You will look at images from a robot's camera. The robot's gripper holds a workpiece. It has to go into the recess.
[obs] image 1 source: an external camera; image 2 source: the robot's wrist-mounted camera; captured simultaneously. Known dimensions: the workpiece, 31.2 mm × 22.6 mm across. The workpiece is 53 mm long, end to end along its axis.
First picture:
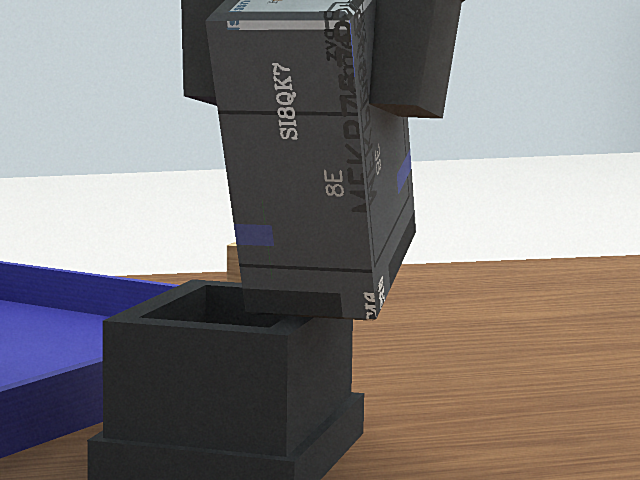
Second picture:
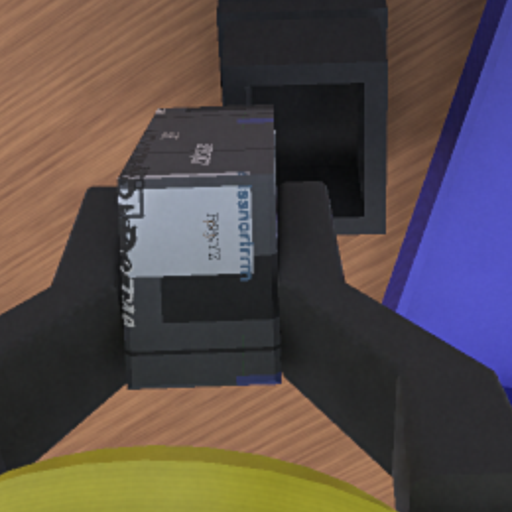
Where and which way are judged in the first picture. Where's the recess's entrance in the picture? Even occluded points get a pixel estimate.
[235, 304]

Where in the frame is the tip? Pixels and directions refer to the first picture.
[334, 274]

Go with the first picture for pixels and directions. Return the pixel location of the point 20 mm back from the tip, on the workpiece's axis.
[324, 171]

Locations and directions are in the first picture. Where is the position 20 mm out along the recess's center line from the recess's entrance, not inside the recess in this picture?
[236, 192]

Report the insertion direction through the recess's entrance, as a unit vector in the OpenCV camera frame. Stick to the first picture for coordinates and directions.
[-0.02, 0.99, 0.15]

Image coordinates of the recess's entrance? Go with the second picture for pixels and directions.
[306, 153]

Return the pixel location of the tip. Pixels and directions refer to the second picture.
[218, 183]

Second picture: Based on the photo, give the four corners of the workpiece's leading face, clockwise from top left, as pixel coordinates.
[163, 111], [268, 108], [273, 253], [169, 257]

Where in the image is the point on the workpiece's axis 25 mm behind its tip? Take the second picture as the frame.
[211, 223]

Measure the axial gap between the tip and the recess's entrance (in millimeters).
6 mm

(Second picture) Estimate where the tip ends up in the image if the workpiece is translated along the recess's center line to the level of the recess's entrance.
[220, 165]

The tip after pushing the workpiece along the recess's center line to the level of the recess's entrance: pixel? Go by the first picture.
[334, 309]

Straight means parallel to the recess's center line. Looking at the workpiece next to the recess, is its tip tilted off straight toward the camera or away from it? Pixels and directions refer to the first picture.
Its tip is tilted off away from the camera.

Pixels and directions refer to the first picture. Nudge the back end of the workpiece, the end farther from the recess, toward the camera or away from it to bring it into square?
Away from it

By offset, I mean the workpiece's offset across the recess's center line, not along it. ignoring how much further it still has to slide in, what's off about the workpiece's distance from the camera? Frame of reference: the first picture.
it's too close

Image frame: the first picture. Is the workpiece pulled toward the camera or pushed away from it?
pulled

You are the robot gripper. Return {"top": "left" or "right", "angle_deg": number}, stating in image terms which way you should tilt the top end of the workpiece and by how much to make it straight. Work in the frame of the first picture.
{"top": "right", "angle_deg": 7}

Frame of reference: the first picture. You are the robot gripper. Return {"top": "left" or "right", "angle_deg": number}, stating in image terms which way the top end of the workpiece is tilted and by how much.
{"top": "left", "angle_deg": 7}

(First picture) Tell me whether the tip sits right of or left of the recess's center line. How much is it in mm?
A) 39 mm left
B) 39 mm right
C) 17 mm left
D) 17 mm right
D

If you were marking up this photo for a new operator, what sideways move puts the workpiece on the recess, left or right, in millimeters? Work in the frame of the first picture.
Left, 17 mm
